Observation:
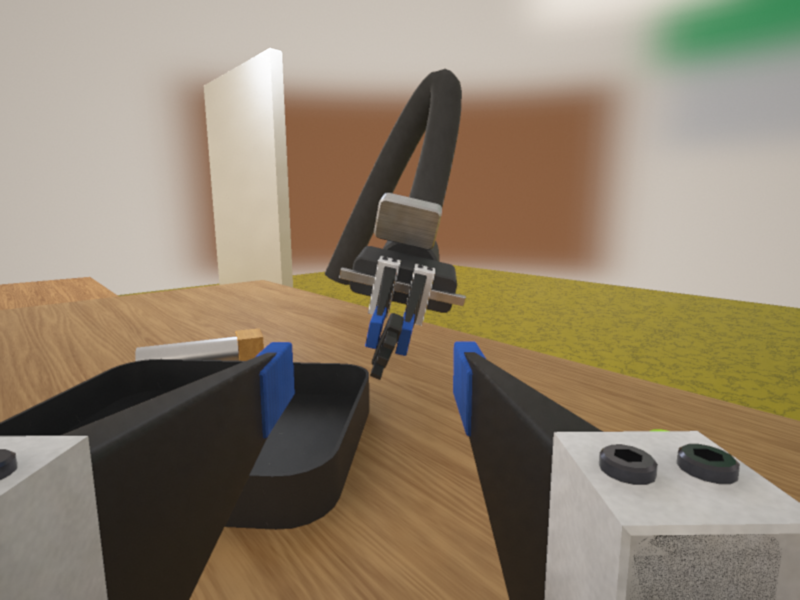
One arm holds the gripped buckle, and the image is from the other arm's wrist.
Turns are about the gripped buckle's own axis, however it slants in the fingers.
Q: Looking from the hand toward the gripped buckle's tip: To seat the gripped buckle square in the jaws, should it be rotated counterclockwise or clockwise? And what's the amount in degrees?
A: clockwise, 10°
